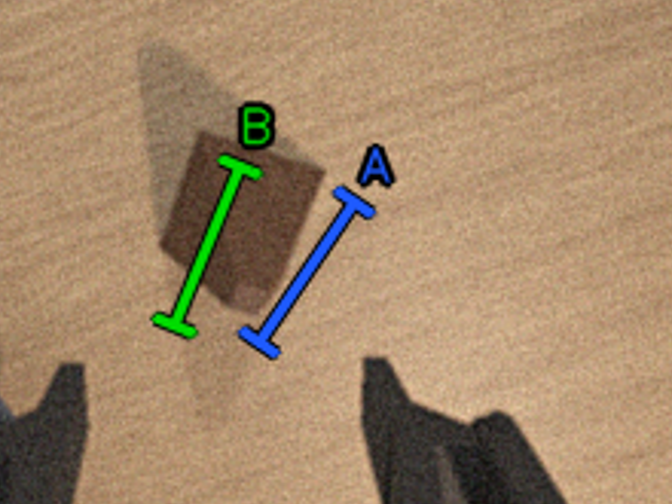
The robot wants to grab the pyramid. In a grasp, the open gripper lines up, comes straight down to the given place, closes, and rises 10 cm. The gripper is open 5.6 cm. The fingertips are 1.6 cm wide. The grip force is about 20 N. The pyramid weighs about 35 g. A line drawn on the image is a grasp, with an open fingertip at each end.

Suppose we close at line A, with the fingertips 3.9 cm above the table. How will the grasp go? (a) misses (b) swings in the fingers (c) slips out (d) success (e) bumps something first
c
